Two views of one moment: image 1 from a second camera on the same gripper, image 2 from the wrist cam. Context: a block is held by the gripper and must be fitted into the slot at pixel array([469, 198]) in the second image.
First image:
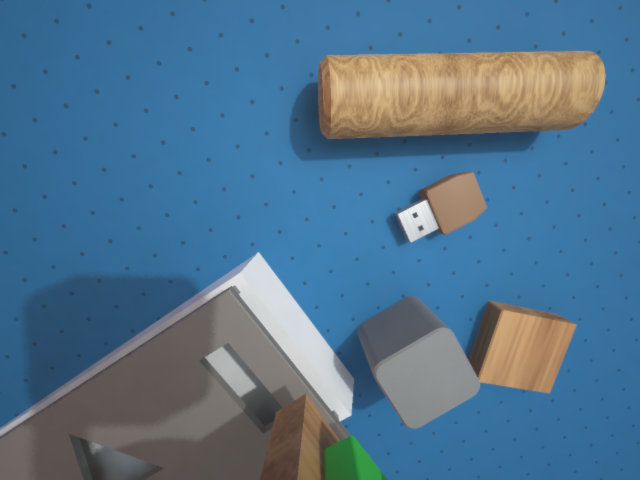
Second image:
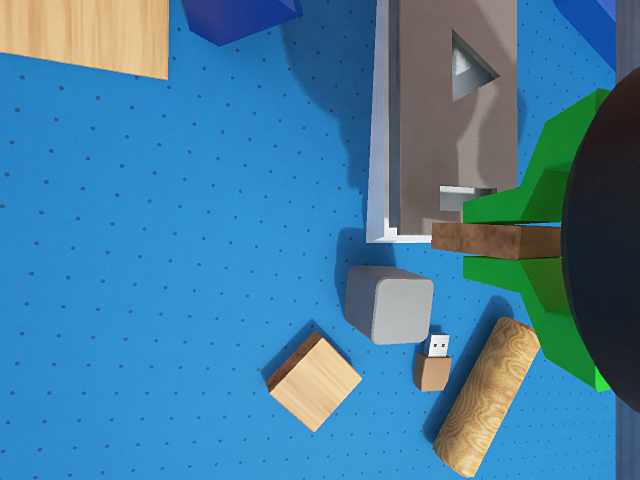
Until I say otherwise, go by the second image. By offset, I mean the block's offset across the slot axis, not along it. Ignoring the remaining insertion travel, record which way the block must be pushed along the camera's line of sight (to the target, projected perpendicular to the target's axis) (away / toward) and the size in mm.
Away, 20 mm
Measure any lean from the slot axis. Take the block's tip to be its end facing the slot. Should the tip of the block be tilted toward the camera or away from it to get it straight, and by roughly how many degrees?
Away from the camera, 7°
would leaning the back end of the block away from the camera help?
no
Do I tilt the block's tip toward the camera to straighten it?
No.
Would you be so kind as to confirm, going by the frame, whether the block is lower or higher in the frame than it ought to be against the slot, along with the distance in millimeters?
Lower, 15 mm
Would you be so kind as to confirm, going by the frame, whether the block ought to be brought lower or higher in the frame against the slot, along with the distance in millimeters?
Higher, 15 mm
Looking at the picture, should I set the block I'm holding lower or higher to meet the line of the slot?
higher
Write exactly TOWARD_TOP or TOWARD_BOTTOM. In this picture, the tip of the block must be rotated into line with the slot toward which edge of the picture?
TOWARD_BOTTOM
